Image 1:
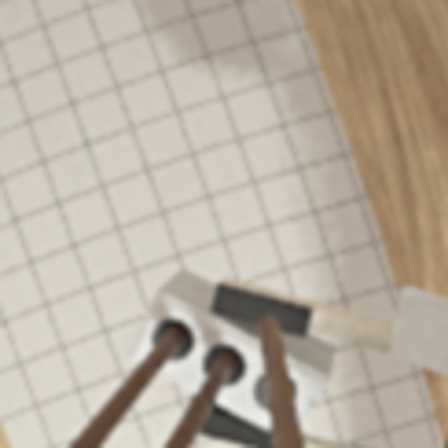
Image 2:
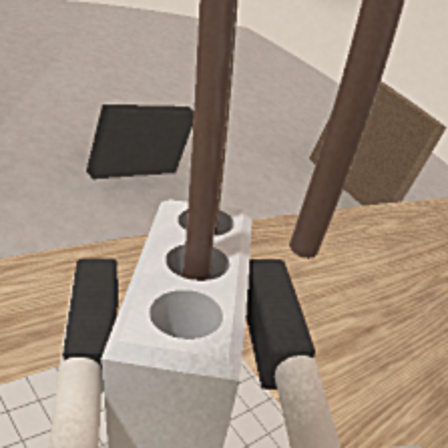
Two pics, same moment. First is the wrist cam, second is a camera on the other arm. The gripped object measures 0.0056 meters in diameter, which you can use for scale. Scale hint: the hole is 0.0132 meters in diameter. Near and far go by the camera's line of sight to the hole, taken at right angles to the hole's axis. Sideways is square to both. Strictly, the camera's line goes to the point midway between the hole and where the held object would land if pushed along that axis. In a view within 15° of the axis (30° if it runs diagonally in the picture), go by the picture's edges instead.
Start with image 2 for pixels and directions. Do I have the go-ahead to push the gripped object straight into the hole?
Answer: No. Tilt the gripped object's tail end 5° left and 8° away from the camera, pivoting on its tip. Move the gripped object 19 mm left and 12 mm toward the camera. Then slide it straight in.
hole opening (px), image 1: (275, 392)
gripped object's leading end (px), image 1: (268, 325)
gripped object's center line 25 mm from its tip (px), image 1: (272, 349)
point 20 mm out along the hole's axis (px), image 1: (266, 415)
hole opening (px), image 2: (186, 313)
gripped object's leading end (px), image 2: (303, 247)
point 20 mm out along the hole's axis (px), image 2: (194, 215)
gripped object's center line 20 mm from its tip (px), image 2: (336, 155)
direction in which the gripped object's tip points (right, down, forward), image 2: [-0.05, 0.66, 0.75]
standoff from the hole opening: 10 mm
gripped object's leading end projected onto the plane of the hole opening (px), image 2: (293, 291)
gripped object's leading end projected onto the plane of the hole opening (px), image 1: (272, 316)
